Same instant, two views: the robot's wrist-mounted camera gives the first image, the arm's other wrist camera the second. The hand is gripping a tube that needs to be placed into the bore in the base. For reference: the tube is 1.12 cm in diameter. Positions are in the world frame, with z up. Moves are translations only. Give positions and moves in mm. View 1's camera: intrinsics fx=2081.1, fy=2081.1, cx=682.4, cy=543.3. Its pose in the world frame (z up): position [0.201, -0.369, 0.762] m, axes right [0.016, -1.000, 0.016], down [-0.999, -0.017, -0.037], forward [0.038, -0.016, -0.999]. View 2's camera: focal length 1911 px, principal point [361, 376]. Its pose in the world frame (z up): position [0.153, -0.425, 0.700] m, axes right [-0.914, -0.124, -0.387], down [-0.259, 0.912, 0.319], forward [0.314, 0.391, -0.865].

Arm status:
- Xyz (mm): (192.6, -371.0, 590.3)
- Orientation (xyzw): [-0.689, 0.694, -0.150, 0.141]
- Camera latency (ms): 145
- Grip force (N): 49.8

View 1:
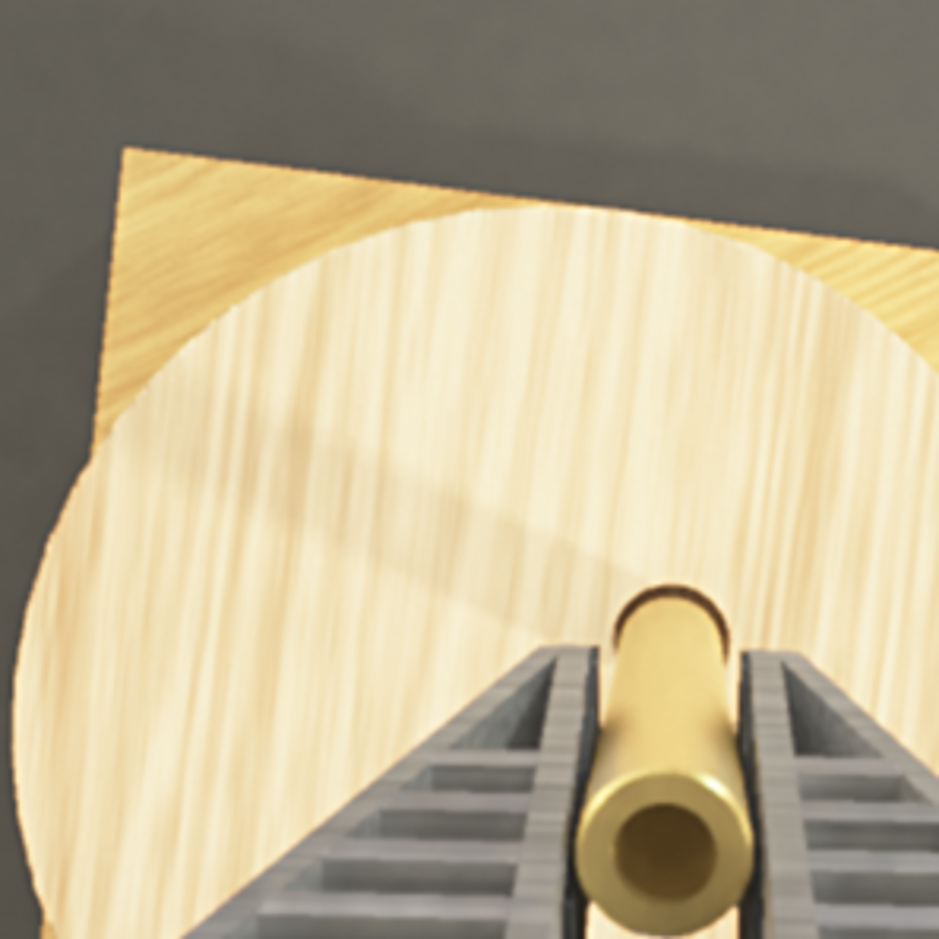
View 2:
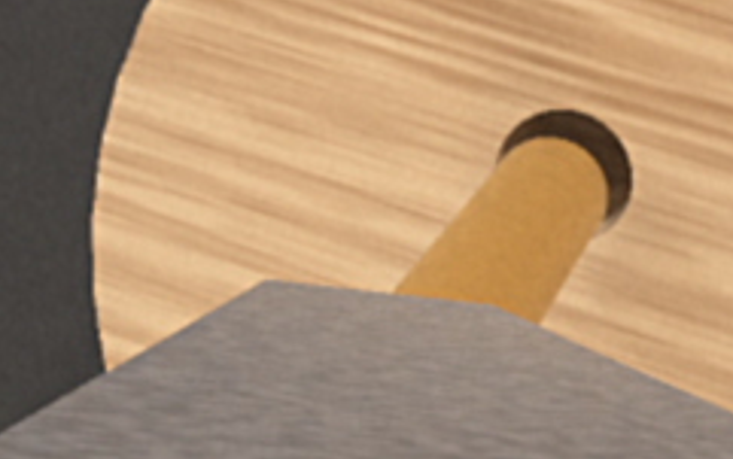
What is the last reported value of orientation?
[-0.689, 0.694, -0.150, 0.141]

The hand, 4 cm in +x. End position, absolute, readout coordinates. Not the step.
(232.6, -371.0, 590.3)

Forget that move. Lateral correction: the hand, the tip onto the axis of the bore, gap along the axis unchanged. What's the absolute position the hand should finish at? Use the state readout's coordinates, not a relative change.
(192.4, -371.1, 590.3)
